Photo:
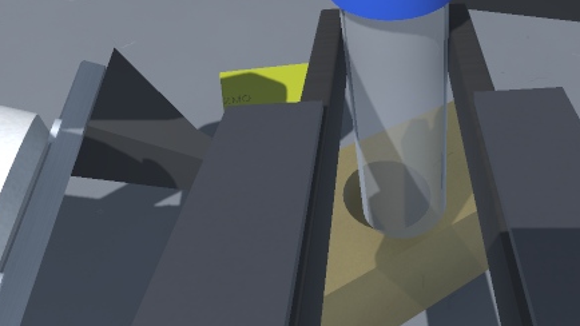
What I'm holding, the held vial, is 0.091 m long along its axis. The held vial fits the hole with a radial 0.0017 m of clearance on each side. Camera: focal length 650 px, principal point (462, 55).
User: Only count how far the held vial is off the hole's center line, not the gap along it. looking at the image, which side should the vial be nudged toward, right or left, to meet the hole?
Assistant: left
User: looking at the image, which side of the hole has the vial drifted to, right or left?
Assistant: right
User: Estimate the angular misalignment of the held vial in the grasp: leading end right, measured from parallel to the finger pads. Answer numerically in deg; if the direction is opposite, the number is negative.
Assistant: 0.0
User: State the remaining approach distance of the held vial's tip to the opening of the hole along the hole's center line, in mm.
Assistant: 9 mm
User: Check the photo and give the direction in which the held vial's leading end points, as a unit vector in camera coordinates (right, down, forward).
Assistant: [-0.03, 0.77, 0.64]
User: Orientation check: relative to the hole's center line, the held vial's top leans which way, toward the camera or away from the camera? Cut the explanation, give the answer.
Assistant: toward
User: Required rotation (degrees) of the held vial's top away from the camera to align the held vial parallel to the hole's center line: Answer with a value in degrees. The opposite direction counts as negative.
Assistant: 1.6
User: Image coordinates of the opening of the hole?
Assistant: (387, 193)
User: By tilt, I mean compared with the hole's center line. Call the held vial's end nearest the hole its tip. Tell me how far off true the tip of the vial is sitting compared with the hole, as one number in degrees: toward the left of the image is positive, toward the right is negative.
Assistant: -7.0°
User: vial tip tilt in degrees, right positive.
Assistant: 7.0
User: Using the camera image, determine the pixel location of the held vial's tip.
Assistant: (404, 205)
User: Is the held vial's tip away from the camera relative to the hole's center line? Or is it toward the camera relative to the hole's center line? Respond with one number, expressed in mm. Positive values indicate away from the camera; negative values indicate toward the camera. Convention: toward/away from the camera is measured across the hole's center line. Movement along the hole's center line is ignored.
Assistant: -11
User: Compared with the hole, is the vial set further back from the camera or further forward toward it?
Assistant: Further forward
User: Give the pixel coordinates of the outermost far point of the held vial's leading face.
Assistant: (407, 176)
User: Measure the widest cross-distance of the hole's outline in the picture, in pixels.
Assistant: 88 px
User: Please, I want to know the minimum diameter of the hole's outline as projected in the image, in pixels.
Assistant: 69 px
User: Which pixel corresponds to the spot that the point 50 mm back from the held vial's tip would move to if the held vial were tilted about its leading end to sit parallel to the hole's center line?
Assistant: (423, 75)
